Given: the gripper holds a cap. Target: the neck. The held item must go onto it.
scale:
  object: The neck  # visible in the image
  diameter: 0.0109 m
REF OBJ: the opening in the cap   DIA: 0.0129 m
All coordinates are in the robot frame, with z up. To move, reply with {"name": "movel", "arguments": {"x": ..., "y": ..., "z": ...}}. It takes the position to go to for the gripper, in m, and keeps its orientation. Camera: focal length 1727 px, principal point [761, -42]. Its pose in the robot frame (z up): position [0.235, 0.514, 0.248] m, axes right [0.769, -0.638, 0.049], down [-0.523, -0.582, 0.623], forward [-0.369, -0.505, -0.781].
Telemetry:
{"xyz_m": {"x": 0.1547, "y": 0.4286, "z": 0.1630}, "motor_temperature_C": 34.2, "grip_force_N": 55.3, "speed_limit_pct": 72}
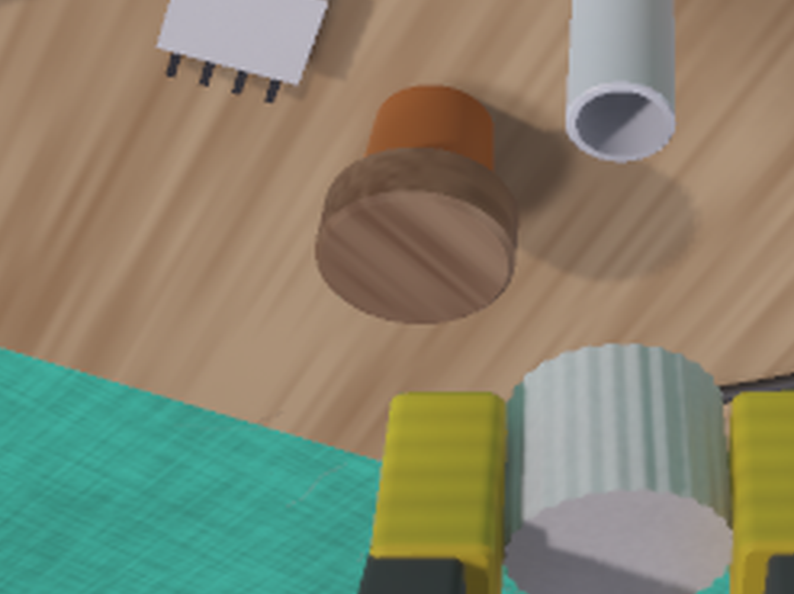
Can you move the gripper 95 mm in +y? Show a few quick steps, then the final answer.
Now at {"x": 0.1547, "y": 0.4286, "z": 0.1630}
Move by {"x": 0.0000, "y": 0.0950, "z": 0.0000}
x: 0.1547 + 0.0000 = 0.1547
y: 0.4286 + 0.0950 = 0.5236
z: 0.1630 + 0.0000 = 0.1630
So: {"name": "movel", "arguments": {"x": 0.1547, "y": 0.5236, "z": 0.1630}}
